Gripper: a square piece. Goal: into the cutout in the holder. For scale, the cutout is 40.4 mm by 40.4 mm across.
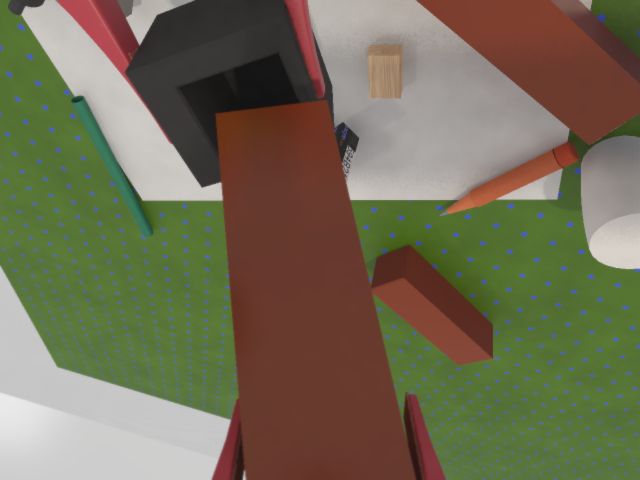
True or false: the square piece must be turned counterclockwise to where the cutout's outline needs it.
True
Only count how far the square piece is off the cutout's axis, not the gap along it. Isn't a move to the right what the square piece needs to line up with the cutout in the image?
No
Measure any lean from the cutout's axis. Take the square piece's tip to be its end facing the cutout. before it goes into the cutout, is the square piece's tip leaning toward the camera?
yes
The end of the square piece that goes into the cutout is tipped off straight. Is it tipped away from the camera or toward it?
toward
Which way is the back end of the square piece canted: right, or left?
It's canted right.
